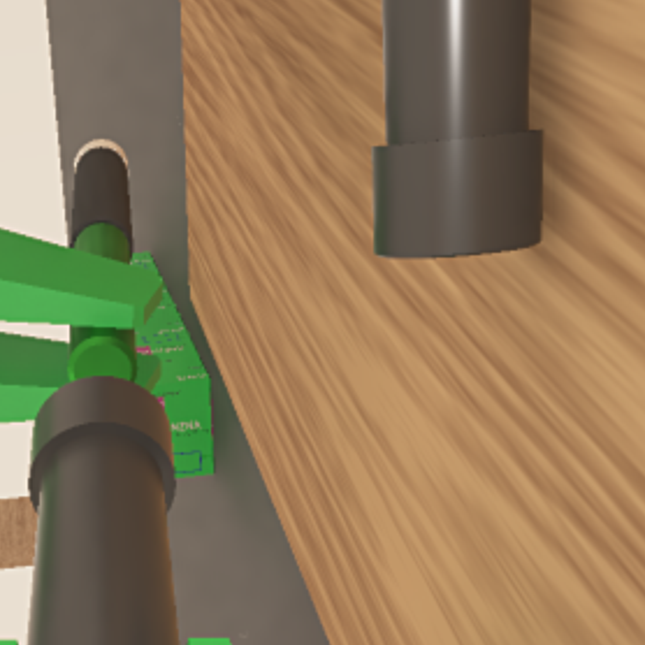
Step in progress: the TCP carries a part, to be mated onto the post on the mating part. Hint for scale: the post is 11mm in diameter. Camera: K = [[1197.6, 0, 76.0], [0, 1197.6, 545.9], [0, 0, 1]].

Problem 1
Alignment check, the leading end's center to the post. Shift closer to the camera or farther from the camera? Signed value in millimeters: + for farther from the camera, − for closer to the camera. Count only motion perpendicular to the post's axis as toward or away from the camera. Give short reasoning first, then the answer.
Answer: Leading end at (101, 436), post at (102, 371)
Gap along the axis ≈ 30.9 mm
Pushed straight on, it lands at (101, 347)
Its miss has a component of 23.4 px closer to the camera
Scale that way ≈ 5.97 px/mm
Offset = 23.4 / 5.97 = 3.9 mm
Final answer: +3.9
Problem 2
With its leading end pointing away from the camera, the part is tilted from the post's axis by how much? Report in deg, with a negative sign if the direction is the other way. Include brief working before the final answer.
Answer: Leading end at (101, 436)
30 mm back along its center line: (102, 571)
If it were straight, that would be at (102, 556)
The difference has a component of 15.7 px farther from the camera
At about 7.49 px/mm, that's 15.7 / 7.49 = 2.1 mm
Its rear end leans asin(2.1 / 30) = 4° that way, so its leading end points closer to the camera
Final answer: -4
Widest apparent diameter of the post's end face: 58 px
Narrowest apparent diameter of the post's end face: 53 px
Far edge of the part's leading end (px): (102, 494)
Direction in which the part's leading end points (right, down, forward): [0.01, -0.58, 0.81]
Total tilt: 4°
